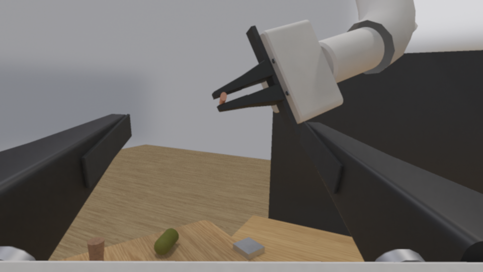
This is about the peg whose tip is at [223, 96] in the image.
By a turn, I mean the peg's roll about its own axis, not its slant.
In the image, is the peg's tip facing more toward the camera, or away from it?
toward

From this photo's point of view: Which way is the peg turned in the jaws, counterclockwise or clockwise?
clockwise

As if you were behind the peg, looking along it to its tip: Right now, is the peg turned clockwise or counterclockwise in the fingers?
counterclockwise
